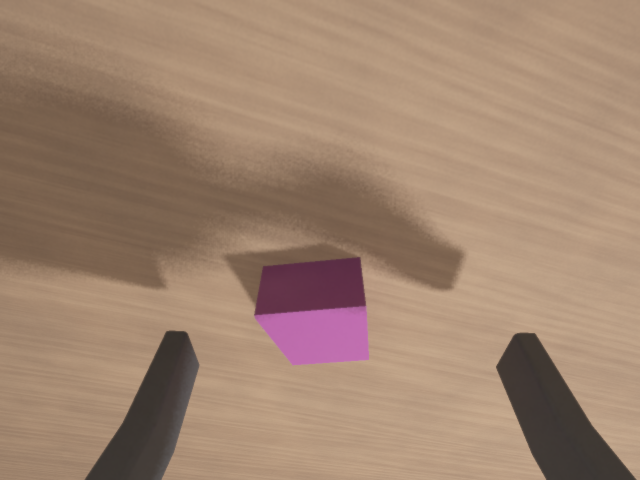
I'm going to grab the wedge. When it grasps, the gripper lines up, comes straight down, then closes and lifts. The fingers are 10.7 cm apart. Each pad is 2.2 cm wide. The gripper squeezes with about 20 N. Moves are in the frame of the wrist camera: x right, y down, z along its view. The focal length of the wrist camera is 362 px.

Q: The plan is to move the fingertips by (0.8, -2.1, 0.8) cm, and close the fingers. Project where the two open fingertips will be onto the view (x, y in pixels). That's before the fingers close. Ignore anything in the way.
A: (223, 286) and (514, 287)

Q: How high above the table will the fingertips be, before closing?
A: 1.2 cm

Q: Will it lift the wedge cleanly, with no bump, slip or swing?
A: Yes.

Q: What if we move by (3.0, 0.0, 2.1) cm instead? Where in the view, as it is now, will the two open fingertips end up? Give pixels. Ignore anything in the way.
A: (286, 334) and (552, 335)

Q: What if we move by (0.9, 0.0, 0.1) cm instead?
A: (221, 349) and (530, 351)

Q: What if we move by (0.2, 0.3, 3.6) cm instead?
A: (225, 331) and (466, 333)

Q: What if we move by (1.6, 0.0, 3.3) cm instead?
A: (256, 326) and (501, 328)

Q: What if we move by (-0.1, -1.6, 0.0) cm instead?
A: (192, 302) and (502, 303)
